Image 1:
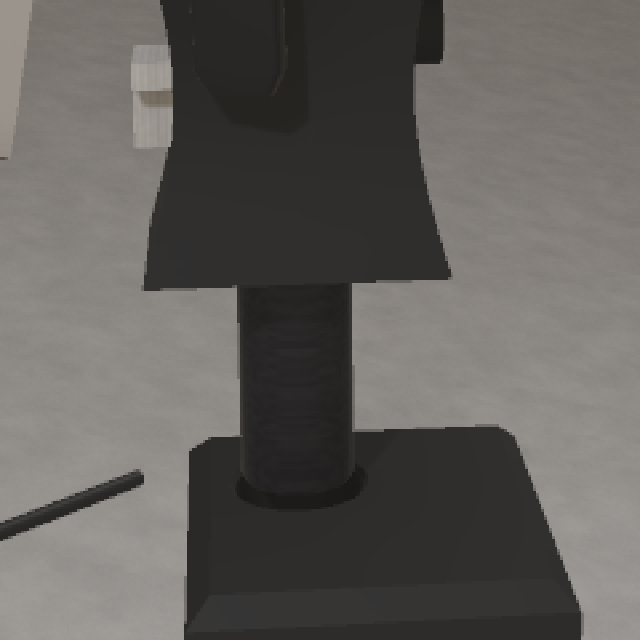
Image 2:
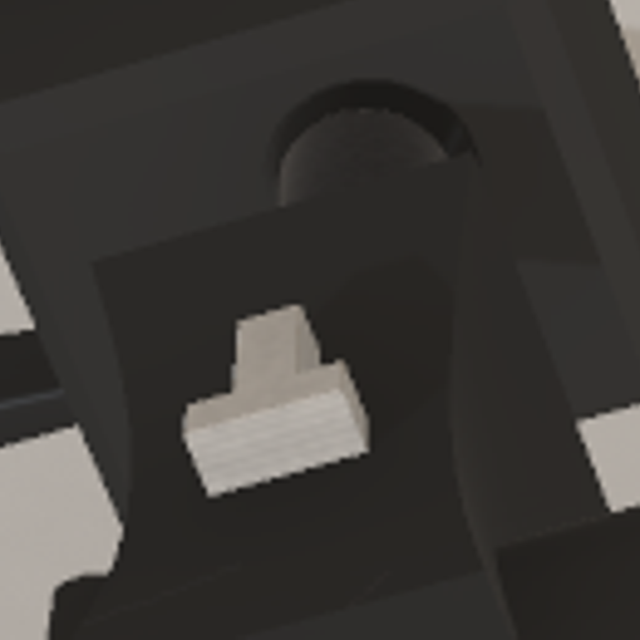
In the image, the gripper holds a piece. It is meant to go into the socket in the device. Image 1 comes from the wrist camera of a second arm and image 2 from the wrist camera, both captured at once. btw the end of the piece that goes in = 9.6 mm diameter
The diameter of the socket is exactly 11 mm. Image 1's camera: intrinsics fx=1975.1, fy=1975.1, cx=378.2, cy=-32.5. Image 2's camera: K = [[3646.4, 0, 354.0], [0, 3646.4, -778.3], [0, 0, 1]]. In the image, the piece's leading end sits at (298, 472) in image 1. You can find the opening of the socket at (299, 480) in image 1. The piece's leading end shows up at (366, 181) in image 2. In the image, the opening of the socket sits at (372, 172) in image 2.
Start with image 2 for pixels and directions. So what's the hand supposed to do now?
It's lined up and straight, so guide it straight in.
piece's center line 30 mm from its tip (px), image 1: (291, 130)
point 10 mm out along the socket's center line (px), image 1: (296, 369)
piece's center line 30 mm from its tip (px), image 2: (359, 541)
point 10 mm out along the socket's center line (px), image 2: (369, 279)
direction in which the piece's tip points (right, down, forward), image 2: [0.01, -0.32, 0.95]
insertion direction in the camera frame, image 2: [0.02, -0.32, 0.95]
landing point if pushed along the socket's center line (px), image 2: (366, 172)
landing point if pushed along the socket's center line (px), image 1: (298, 482)
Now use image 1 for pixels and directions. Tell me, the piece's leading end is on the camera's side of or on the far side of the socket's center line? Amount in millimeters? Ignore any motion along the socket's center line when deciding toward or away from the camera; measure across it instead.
0 mm
